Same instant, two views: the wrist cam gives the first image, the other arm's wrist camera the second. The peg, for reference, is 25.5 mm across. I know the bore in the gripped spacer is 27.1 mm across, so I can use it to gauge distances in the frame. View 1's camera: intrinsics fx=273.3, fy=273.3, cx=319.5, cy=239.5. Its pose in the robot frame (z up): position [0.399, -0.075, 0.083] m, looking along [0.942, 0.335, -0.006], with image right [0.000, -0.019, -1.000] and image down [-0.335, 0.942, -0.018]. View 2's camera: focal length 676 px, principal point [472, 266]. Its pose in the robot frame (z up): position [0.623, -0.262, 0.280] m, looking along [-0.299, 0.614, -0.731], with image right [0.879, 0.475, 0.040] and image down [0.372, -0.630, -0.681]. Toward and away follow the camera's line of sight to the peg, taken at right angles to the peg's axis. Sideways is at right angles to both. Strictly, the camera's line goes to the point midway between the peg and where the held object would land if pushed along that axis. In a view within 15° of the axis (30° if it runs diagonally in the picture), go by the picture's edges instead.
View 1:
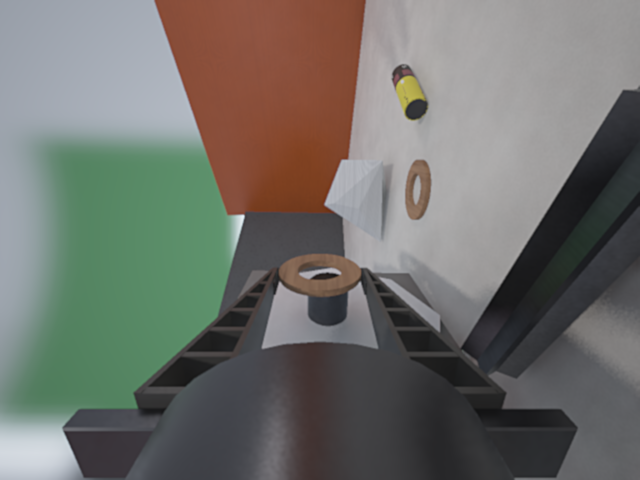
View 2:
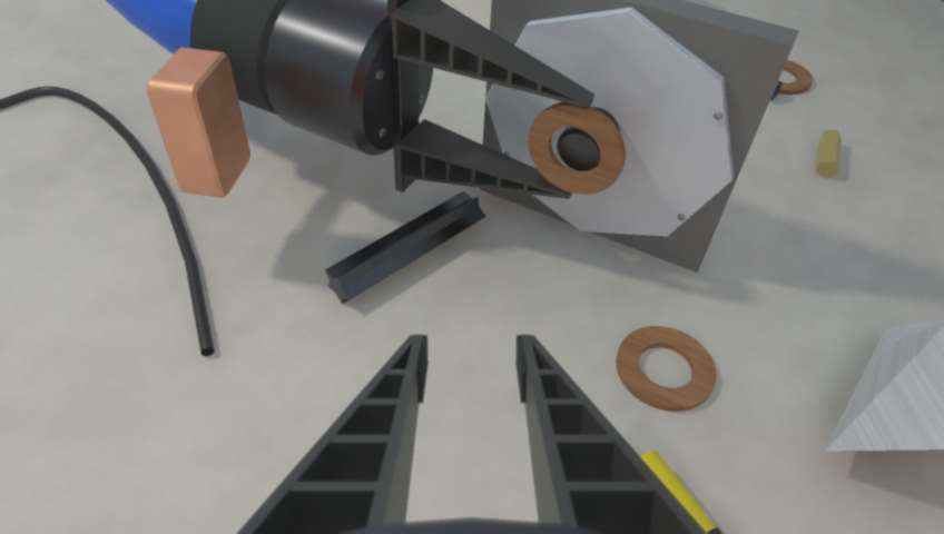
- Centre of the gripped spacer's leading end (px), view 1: [320, 275]
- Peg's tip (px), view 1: [328, 280]
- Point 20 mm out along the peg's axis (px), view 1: [329, 249]
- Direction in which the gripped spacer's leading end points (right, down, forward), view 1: [0.00, 0.94, 0.34]
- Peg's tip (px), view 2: [578, 153]
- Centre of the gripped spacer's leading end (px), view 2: [577, 147]
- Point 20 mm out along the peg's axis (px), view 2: [562, 175]
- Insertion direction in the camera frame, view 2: [0.48, -0.63, 0.61]
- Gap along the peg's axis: 3.1 mm
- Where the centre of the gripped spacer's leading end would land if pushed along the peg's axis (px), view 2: [579, 144]
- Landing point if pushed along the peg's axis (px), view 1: [319, 280]

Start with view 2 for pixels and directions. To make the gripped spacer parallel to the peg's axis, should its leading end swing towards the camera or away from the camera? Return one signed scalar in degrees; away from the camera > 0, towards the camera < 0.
-1

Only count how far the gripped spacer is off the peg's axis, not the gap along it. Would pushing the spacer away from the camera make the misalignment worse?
No

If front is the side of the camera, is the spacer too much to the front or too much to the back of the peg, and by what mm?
Too much to the front, 4.8 mm.
